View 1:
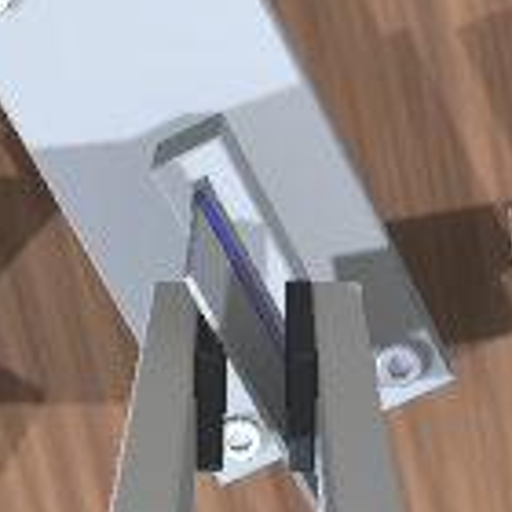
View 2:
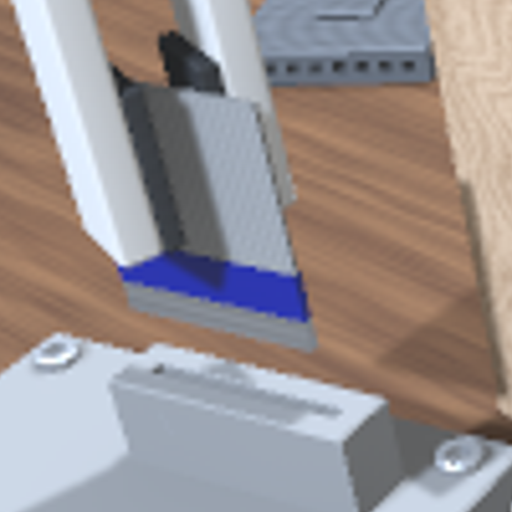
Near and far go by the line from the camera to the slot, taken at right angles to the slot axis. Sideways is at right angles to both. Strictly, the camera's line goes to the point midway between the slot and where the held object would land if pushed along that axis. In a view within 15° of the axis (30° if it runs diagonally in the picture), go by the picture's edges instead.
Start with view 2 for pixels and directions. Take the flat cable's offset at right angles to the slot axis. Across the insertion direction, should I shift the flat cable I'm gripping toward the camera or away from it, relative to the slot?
I should shift it toward the camera.
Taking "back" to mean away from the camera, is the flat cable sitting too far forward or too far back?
too far back
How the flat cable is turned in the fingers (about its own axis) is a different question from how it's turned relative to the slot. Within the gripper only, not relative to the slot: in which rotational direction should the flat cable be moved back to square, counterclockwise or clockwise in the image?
Clockwise
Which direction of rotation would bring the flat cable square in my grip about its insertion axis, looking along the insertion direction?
Clockwise
